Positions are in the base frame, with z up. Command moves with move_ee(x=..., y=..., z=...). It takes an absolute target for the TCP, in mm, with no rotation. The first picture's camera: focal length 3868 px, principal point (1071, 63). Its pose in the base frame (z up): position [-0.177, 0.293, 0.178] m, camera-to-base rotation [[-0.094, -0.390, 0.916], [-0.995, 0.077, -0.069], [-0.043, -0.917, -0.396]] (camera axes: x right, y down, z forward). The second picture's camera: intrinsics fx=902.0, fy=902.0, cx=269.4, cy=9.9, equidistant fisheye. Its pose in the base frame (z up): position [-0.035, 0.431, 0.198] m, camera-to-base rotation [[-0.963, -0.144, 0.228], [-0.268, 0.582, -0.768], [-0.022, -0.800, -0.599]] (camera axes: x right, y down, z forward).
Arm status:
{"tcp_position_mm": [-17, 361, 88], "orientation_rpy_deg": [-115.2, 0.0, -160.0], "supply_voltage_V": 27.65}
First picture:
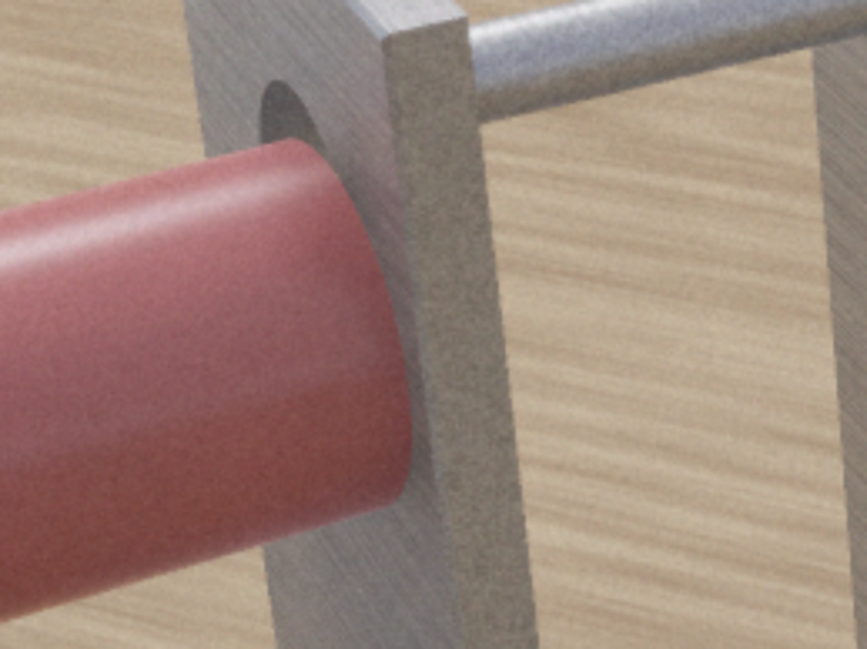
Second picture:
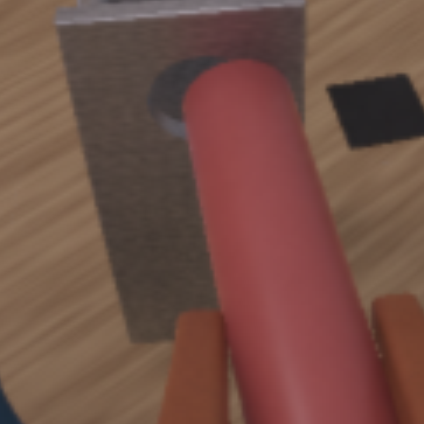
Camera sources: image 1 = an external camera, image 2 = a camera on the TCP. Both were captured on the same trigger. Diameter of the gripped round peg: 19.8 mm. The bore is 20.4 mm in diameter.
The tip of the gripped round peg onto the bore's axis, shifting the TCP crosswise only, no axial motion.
move_ee(x=-12, y=363, z=89)
